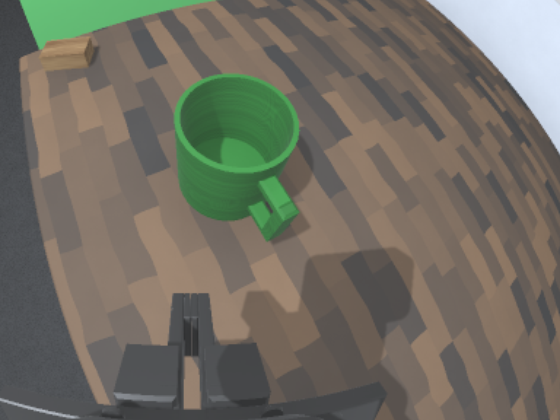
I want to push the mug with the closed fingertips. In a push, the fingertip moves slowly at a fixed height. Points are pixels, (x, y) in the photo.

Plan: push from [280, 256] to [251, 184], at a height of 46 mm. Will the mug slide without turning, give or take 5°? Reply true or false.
true

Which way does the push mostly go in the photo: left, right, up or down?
up
